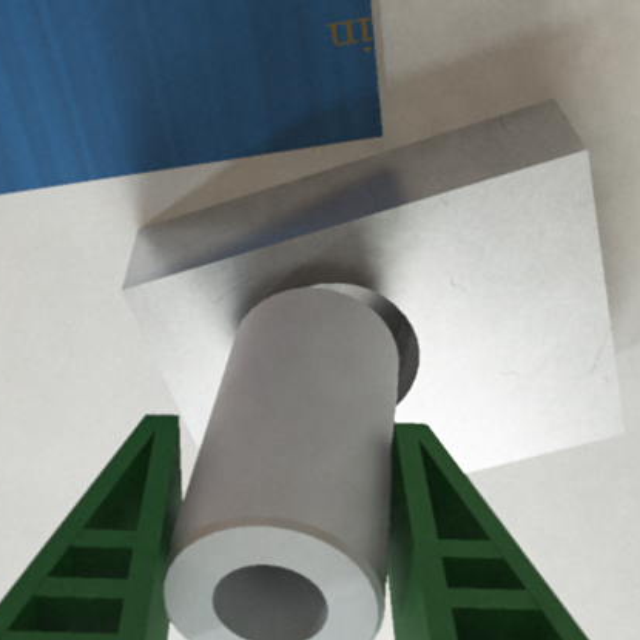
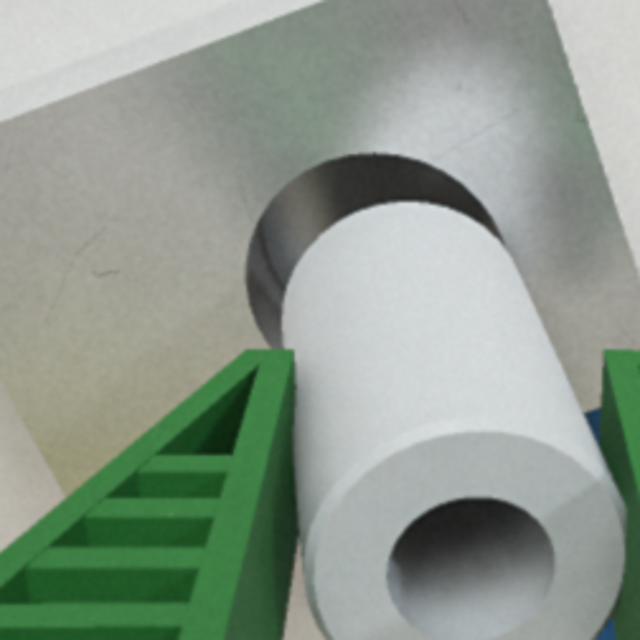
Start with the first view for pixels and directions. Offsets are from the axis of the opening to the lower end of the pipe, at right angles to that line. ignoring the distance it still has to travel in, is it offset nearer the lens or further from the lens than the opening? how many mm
nearer the lens, 2.9 mm

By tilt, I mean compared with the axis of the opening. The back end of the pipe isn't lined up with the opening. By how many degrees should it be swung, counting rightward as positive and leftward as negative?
+7°

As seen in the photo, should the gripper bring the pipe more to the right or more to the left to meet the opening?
It should bring it more to the right.

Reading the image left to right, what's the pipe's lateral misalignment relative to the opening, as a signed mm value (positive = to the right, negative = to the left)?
-2.6 mm

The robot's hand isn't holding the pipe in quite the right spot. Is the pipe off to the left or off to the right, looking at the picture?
It's off to the left.
